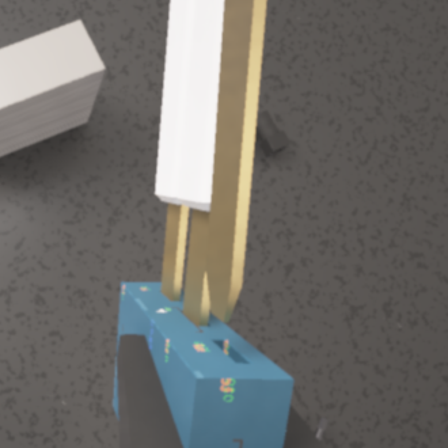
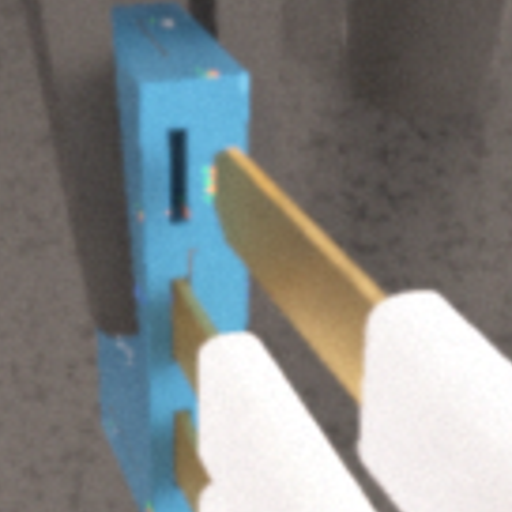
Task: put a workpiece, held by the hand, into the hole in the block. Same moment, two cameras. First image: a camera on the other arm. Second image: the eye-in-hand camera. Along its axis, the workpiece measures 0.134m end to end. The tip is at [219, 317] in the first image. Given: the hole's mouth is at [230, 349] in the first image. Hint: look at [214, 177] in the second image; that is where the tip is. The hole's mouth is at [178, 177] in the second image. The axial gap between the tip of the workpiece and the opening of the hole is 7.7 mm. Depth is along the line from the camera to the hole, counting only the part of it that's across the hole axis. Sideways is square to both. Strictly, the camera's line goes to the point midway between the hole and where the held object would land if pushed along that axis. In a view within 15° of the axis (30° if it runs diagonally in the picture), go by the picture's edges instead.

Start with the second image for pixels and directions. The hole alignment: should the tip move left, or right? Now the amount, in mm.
3.9 mm left

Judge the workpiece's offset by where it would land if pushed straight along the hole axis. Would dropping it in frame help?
Yes

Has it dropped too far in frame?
No

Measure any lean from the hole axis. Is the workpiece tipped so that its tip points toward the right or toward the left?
Its tip points toward the left.

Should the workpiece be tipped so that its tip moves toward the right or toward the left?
Its tip should move toward the right.
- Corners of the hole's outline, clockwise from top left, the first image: [211, 338], [223, 338], [251, 363], [237, 362]
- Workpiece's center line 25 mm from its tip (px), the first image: [229, 189]
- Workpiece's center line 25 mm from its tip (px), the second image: [269, 237]
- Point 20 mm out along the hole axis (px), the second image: [211, 224]
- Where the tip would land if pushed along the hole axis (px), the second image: [201, 160]
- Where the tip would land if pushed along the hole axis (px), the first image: [215, 353]
